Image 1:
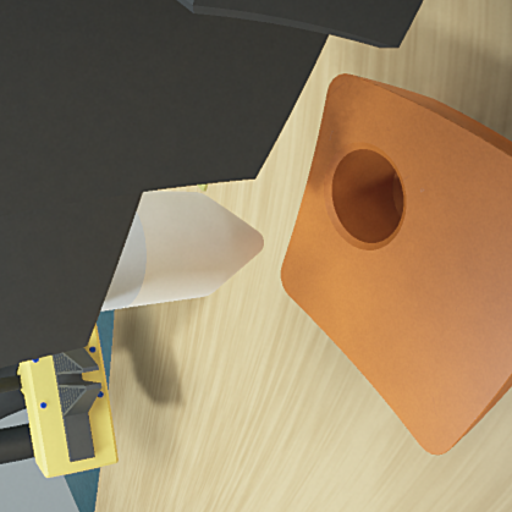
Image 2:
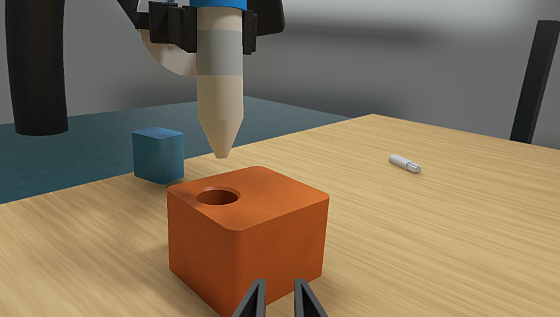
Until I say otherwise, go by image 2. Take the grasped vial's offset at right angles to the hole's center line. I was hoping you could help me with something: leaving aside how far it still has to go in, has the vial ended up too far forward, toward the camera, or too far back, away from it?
forward
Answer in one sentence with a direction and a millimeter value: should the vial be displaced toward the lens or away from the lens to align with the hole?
It should be displaced 20.5 mm away from the lens.
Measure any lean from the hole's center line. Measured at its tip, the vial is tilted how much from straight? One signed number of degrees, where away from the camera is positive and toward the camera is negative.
-8°
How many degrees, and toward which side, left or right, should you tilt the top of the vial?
2 degrees, right
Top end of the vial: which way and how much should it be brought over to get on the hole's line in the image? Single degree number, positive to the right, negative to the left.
2°
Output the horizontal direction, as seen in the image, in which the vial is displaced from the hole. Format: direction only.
right
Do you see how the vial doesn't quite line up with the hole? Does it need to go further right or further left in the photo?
It needs to go further left.
